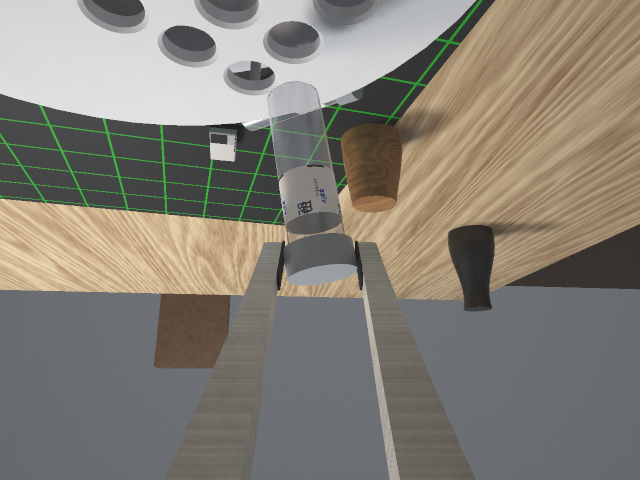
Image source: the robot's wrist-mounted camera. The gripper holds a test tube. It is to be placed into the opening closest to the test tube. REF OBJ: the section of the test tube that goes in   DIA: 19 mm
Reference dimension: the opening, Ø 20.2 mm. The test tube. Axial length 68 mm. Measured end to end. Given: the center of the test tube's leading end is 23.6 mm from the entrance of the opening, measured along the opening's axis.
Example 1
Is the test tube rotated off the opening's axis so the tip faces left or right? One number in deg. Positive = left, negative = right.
+9
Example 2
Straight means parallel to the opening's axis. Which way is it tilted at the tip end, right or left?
left
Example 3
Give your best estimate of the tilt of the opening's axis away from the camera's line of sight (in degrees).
50
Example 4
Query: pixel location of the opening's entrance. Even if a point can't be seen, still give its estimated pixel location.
(293, 43)
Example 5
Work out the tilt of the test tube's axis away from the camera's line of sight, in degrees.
54
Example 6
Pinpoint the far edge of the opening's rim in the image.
(293, 61)
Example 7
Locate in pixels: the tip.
(292, 96)
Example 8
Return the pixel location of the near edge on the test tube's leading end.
(292, 81)
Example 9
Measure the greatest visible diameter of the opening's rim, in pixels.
53
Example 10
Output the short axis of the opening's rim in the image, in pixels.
37
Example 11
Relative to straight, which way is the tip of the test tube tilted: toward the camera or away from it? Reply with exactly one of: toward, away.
away
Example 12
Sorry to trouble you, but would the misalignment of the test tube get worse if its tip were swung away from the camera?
Yes
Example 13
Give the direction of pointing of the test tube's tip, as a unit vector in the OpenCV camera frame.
[-0.16, -0.93, 0.32]
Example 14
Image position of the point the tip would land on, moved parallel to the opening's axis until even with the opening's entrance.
(293, 43)
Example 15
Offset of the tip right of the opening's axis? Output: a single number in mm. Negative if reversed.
0.0
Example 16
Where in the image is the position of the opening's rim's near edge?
(294, 24)
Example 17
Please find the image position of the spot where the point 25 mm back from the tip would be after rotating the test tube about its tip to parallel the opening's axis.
(291, 158)
